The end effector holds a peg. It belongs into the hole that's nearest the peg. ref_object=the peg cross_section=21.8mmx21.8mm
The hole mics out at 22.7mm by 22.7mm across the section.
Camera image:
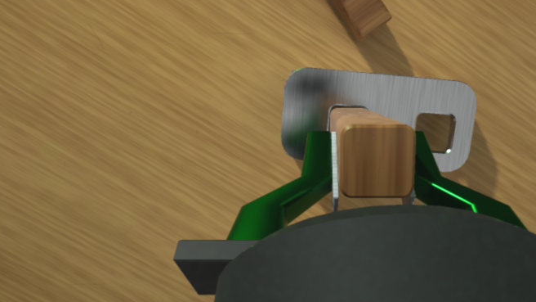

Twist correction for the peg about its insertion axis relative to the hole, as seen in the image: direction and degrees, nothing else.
clockwise 4.9°
